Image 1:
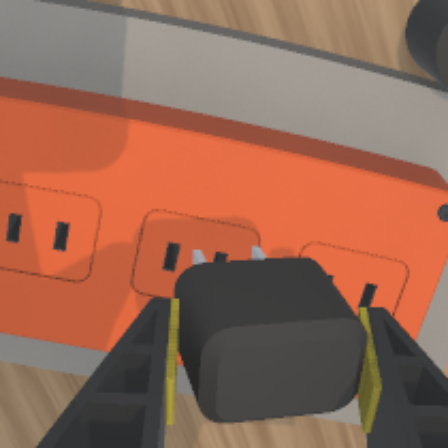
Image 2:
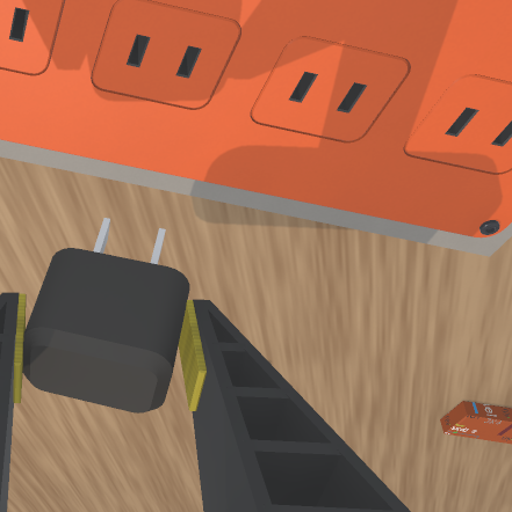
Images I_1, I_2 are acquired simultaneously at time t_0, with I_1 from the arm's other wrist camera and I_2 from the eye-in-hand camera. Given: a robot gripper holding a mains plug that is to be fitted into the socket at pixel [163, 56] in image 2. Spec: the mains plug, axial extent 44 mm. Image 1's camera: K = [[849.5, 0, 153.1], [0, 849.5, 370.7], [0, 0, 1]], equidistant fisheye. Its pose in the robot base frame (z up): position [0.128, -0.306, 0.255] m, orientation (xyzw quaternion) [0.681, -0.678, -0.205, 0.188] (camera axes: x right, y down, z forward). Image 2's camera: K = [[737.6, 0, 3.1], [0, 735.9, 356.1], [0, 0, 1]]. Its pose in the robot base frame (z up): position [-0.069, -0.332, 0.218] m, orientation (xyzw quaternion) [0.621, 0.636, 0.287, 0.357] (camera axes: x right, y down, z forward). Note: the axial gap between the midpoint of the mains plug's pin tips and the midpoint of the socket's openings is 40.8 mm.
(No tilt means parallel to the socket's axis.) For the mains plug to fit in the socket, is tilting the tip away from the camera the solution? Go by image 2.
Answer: No

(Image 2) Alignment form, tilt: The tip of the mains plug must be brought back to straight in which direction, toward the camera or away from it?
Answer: The tip must be brought back 4° toward the camera.

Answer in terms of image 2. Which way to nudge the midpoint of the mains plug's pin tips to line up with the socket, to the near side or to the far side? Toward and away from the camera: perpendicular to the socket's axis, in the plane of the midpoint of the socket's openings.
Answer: near side

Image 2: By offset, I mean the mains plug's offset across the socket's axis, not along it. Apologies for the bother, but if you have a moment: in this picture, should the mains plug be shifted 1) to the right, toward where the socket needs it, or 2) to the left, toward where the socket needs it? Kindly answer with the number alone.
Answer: 1

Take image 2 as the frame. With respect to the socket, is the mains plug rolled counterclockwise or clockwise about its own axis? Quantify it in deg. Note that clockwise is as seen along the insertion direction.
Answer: 11° counterclockwise

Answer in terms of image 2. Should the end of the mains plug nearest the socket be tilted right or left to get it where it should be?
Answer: left

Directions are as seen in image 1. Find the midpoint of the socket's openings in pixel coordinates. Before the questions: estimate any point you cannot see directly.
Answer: (195, 261)

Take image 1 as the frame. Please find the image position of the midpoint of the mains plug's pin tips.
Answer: (225, 260)

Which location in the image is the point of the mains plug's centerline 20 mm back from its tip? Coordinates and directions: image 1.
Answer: (250, 307)

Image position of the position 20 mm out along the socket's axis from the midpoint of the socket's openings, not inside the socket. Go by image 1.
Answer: (196, 296)

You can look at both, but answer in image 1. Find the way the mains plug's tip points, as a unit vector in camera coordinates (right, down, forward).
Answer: [-0.17, -0.56, 0.81]

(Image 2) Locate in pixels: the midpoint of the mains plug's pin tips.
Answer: (133, 232)

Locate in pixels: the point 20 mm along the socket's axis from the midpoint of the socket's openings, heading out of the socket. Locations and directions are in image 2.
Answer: (165, 107)

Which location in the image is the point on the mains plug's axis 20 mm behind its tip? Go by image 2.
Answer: (115, 293)

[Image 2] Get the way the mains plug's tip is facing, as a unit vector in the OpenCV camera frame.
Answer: [0.29, -0.76, 0.59]

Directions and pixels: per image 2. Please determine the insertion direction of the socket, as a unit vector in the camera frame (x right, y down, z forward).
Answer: [0.10, -0.81, 0.58]

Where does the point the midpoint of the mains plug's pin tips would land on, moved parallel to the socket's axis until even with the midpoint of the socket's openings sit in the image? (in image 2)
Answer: (132, 122)

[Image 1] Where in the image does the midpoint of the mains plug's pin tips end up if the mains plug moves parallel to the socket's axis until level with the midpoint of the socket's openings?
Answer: (216, 193)

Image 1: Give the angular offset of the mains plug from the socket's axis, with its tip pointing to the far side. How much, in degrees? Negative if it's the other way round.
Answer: -4

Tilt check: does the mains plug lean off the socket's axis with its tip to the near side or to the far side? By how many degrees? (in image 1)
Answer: 4° to the near side
